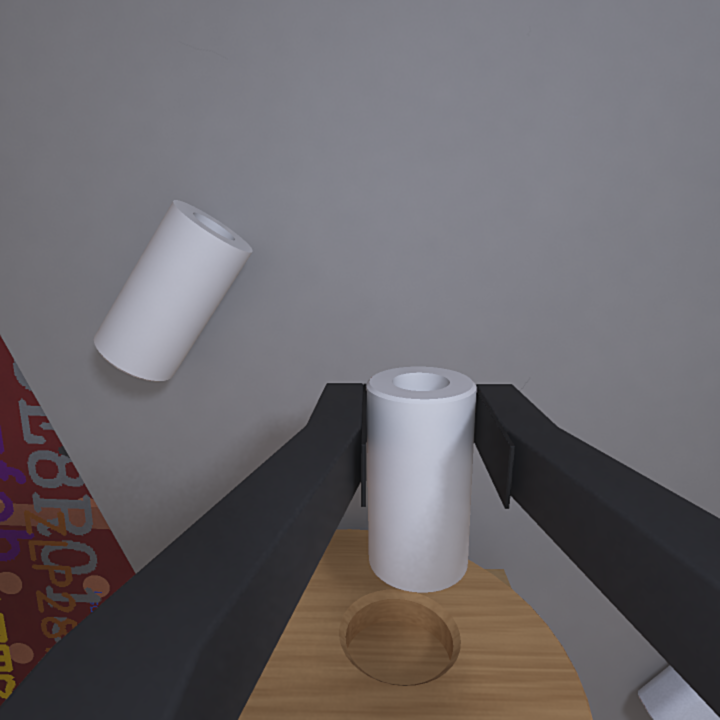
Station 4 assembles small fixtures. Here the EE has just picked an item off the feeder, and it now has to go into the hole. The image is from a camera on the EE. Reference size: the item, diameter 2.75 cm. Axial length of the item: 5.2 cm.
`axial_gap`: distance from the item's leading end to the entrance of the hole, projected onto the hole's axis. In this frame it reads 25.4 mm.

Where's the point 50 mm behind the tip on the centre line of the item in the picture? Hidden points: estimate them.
[420, 388]

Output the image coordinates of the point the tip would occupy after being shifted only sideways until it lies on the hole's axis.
[403, 557]

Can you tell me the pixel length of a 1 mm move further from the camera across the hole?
2.7

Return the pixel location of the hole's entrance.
[399, 632]

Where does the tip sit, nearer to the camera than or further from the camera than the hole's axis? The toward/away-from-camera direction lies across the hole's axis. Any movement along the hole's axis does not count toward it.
Further

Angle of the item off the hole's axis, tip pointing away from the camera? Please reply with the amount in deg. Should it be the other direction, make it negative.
1

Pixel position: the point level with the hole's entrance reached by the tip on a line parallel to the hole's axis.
[413, 631]

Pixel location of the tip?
[417, 557]

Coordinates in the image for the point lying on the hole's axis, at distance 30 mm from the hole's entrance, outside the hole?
[404, 543]

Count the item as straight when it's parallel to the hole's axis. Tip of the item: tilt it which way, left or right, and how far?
2° to the left

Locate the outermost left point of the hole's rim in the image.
[346, 625]

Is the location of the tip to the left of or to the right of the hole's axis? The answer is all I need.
Right

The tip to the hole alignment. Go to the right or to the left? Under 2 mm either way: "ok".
Left
